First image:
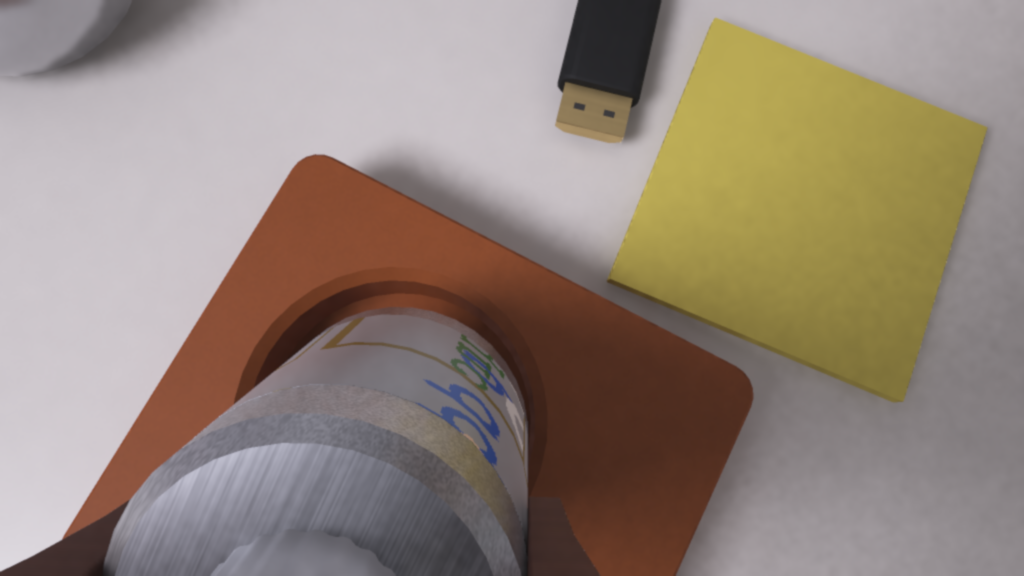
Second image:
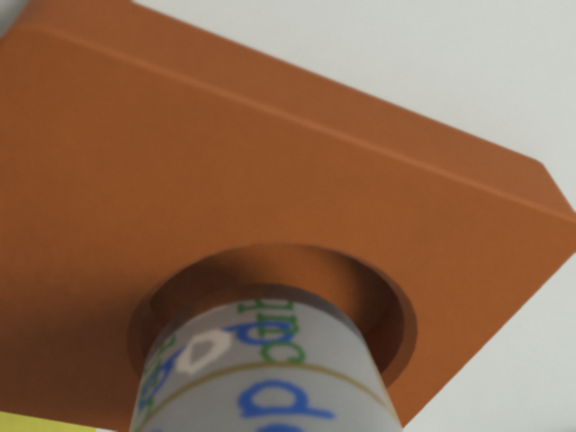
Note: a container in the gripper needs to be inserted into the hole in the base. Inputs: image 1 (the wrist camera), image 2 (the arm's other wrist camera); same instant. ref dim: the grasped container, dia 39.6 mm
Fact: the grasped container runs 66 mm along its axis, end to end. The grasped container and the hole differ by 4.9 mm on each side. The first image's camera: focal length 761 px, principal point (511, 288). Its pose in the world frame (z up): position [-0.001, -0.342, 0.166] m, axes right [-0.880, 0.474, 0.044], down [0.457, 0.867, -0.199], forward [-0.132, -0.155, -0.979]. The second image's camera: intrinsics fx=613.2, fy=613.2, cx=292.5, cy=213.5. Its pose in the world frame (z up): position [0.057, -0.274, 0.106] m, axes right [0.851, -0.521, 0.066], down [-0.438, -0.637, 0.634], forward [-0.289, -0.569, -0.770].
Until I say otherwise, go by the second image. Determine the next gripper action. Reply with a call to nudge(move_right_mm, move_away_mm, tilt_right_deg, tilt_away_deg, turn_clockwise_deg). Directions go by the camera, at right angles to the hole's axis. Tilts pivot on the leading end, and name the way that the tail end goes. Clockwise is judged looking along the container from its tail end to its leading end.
nudge(3.0, 1.0, -2, 21, 0)
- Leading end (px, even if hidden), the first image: (404, 425)
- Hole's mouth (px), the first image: (391, 420)
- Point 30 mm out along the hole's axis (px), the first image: (365, 413)
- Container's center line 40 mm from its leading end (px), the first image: (344, 551)
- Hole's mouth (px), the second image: (274, 349)
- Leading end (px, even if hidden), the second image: (258, 381)
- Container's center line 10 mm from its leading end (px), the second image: (262, 417)
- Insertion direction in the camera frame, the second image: [-0.07, -0.63, 0.77]
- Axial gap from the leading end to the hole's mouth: 7 mm
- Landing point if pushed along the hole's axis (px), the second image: (257, 347)
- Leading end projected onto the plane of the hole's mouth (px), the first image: (408, 426)
